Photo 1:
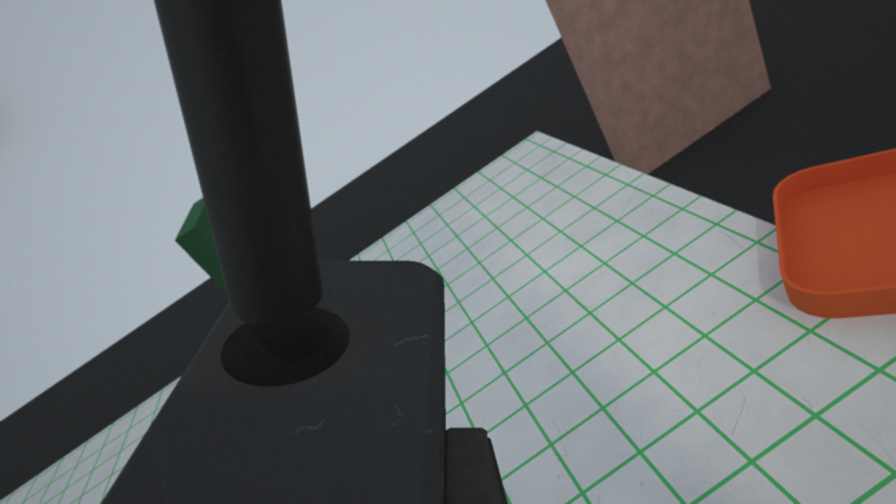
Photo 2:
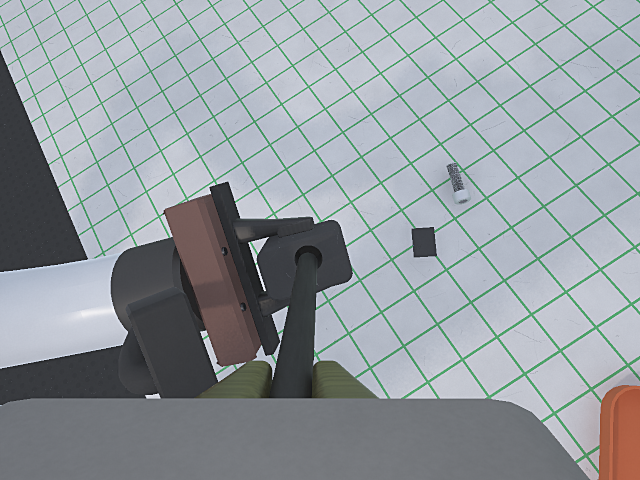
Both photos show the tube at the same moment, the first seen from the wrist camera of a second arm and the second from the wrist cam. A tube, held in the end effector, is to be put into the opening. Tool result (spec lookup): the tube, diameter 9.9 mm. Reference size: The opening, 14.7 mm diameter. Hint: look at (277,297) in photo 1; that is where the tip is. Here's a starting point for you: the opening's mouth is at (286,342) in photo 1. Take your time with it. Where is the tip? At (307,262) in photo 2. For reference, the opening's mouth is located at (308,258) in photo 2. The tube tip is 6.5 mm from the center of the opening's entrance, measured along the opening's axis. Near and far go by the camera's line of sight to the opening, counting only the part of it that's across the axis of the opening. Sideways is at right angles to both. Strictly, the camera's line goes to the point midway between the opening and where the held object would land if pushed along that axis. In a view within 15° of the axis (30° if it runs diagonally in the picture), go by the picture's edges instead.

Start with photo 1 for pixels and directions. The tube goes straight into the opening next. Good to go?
Yes. It's lined up and straight, so slide it straight in.
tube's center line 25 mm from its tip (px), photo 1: (232,62)
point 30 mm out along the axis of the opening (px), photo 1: (235,79)
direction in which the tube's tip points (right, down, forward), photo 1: [0.00, 0.87, 0.50]
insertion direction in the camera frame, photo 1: [0.00, 0.87, 0.50]
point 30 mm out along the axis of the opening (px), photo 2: (306,275)
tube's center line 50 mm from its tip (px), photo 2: (303,294)
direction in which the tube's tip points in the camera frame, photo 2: [0.00, -0.21, 0.98]
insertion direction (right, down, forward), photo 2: [0.00, -0.20, 0.98]
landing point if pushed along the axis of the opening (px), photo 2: (308,258)
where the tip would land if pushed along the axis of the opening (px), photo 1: (286,343)
